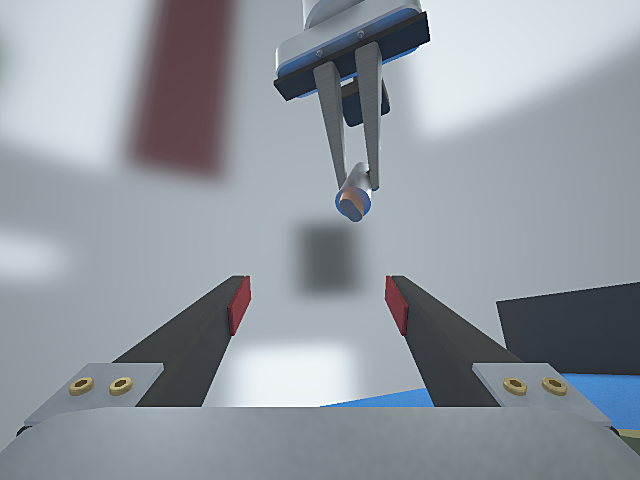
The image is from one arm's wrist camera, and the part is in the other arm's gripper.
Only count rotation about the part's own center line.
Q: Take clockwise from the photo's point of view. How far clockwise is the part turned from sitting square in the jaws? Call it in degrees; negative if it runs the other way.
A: -17.3
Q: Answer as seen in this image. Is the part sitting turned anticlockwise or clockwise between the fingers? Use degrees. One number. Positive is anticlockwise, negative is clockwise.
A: 17.3
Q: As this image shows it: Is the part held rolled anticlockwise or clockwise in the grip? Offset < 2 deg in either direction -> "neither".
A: anticlockwise
